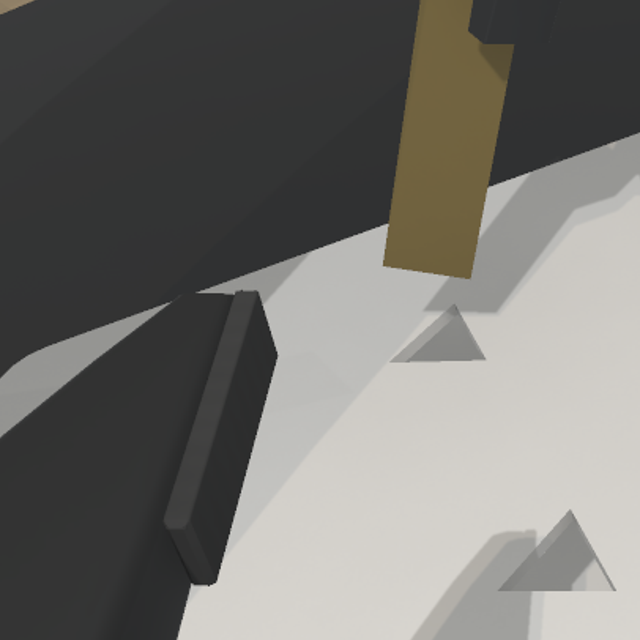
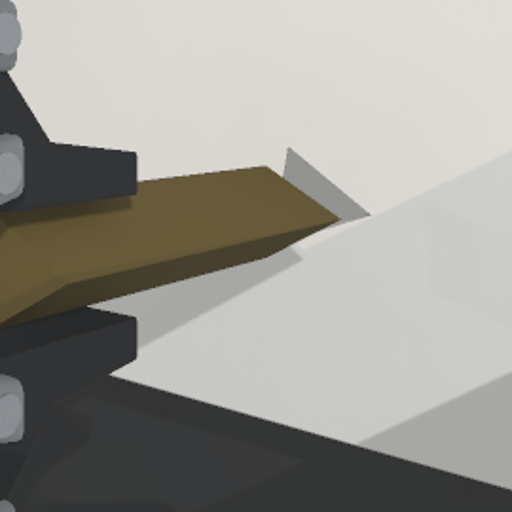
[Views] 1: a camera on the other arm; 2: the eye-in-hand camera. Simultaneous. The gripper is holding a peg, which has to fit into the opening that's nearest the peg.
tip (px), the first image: [427, 260]
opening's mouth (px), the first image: [443, 341]
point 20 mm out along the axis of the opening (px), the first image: [419, 266]
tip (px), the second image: [290, 214]
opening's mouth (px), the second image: [309, 202]
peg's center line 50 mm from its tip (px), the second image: [109, 251]
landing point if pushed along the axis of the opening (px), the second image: [301, 193]
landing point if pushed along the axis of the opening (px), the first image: [453, 342]
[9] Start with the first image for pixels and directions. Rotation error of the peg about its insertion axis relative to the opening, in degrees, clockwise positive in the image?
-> -11
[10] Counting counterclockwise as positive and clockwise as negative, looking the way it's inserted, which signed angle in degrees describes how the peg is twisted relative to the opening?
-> 11°
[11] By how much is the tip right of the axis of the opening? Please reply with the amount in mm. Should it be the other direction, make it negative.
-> 1.9
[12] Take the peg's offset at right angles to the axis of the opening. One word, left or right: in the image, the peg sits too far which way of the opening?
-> right
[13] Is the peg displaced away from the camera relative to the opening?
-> No
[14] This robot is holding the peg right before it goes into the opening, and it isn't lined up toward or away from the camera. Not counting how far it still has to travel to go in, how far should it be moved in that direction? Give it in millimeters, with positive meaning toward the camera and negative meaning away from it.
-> -1.2 mm
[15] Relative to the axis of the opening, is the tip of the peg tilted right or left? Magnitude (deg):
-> left, 22°
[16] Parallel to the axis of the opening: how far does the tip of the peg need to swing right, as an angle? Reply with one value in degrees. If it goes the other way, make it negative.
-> 22
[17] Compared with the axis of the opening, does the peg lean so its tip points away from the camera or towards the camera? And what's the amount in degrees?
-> towards, 4°
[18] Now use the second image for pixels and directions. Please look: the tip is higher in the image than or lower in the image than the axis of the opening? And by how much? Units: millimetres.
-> higher, 1.6 mm
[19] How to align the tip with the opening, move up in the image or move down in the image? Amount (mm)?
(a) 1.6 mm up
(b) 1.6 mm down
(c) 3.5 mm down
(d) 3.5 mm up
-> b
